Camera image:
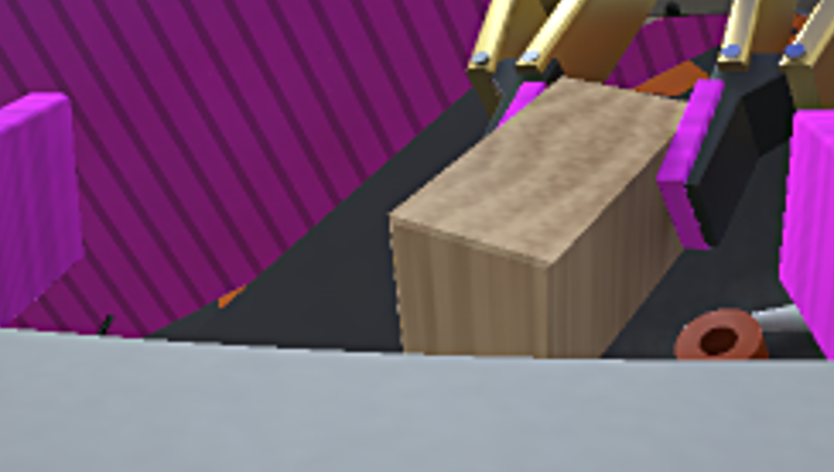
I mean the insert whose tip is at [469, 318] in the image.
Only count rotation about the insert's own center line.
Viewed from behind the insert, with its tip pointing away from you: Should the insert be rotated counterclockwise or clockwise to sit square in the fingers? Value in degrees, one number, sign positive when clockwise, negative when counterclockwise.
+11.8
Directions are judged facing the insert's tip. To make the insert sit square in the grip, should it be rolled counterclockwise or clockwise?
counterclockwise
